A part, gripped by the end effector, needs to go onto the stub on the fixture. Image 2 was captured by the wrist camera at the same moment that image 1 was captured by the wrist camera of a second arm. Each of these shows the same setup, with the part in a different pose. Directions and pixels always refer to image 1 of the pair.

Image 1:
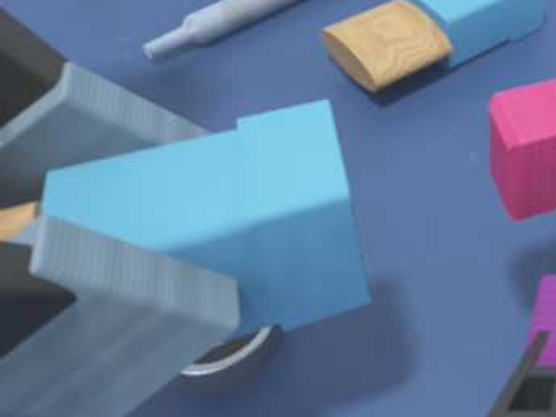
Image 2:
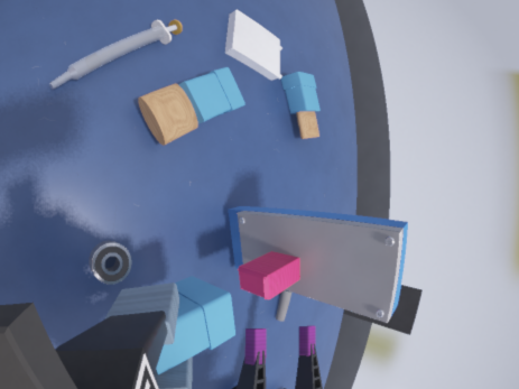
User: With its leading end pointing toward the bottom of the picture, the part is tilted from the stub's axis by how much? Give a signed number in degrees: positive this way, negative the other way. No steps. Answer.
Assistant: 0.0

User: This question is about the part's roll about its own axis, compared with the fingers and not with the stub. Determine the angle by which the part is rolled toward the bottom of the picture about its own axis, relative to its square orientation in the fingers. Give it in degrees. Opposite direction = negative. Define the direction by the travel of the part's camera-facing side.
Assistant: 0.0

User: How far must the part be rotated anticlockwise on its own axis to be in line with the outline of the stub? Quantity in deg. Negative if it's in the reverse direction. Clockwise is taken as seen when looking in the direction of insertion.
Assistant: 0.0
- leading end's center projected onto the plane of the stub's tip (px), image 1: (497, 160)

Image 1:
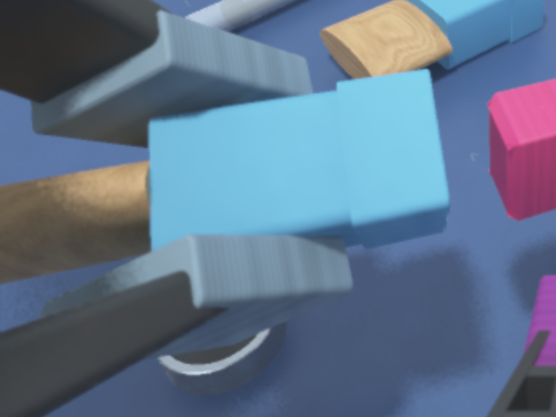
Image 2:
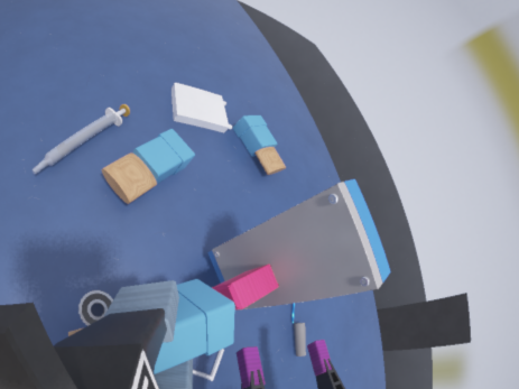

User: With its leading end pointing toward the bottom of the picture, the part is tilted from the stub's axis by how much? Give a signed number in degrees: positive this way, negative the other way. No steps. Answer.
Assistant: 4.6

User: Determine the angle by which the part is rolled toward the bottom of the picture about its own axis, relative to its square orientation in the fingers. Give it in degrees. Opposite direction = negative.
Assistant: 4.6

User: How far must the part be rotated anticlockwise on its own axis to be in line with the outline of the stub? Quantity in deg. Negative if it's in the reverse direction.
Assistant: 30.1
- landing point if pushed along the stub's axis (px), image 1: (499, 139)

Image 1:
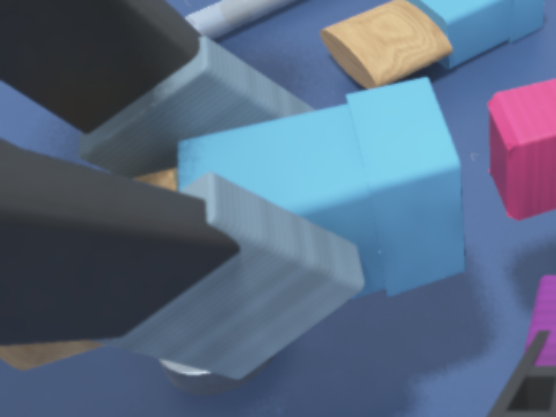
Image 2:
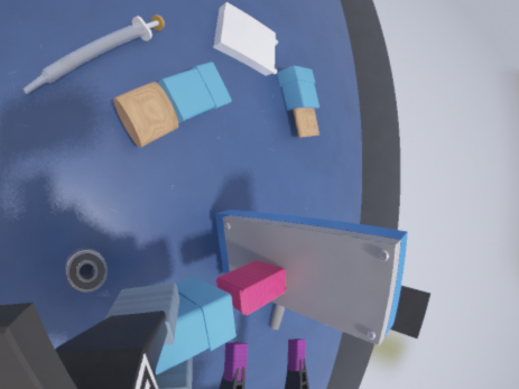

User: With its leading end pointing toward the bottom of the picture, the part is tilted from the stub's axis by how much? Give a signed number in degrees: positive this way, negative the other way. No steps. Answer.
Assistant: 0.1

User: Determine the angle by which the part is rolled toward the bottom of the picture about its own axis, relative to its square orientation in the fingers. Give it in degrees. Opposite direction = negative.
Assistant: 0.0

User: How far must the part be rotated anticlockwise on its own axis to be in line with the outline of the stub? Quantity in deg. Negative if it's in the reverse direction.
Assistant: 0.0
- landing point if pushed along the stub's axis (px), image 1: (498, 160)

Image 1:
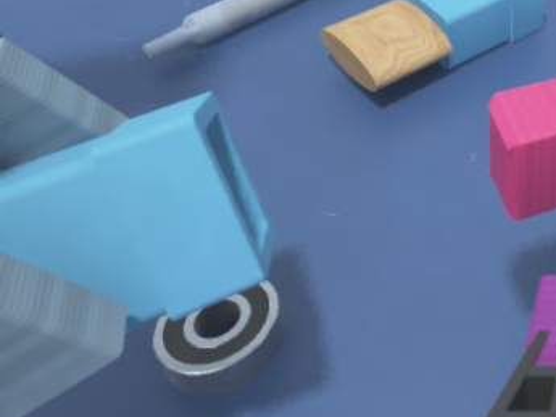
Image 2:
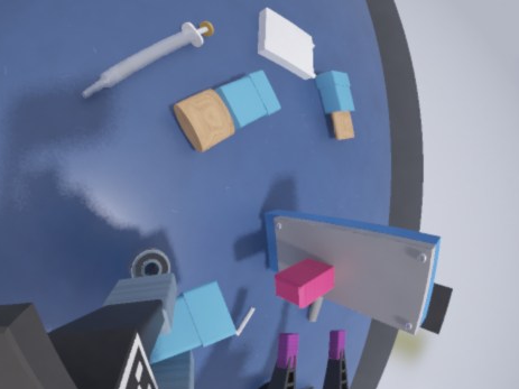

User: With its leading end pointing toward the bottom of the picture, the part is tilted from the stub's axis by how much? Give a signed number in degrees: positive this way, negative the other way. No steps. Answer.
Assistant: -8.1

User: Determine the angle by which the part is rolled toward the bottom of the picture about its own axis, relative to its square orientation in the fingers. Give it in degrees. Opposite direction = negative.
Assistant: -31.0

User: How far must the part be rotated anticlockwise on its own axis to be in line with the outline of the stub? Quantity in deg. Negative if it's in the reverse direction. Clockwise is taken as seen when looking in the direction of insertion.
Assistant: -31.6
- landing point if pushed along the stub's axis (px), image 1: (480, 120)

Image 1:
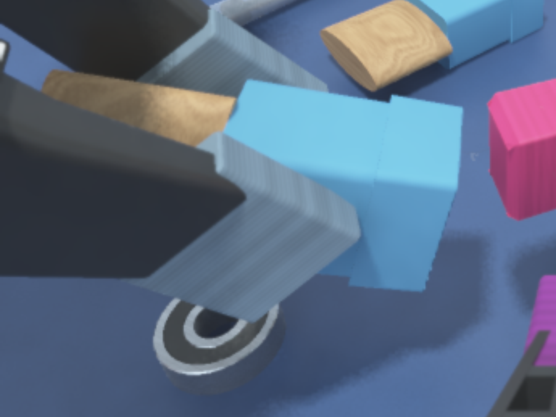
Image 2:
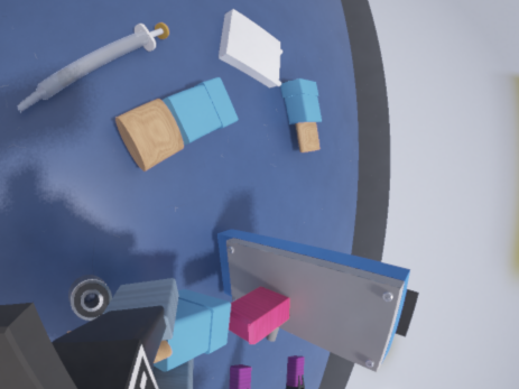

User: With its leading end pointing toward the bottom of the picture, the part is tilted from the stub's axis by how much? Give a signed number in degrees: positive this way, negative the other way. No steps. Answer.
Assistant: 23.9

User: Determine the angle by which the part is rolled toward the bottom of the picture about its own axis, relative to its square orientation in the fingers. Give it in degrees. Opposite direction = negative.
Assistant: 2.6

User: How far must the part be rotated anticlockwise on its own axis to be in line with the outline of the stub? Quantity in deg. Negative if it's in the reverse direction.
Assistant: -1.8
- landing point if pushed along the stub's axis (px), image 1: (489, 184)

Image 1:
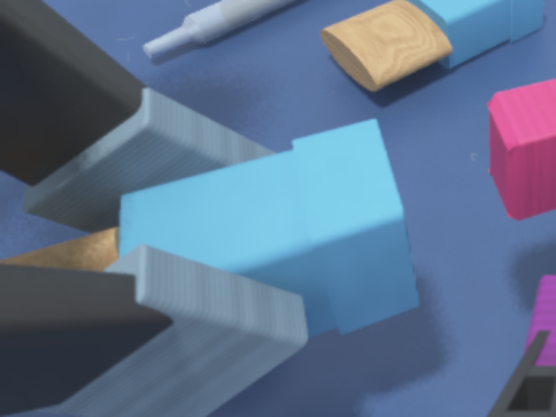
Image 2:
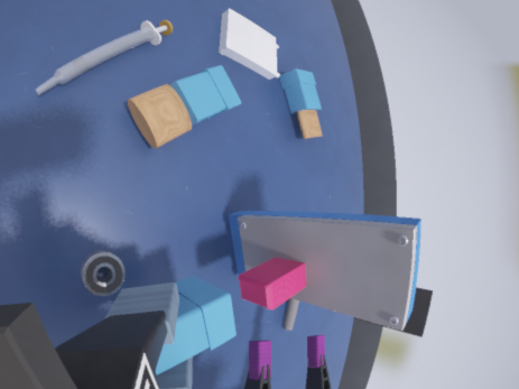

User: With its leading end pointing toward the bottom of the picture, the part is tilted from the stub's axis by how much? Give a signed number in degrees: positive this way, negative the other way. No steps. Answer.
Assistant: -1.5

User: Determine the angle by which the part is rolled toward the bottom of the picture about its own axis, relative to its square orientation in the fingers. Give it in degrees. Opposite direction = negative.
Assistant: 0.0

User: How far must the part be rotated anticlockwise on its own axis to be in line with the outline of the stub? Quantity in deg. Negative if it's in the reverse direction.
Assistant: 3.0
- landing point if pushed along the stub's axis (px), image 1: (497, 184)
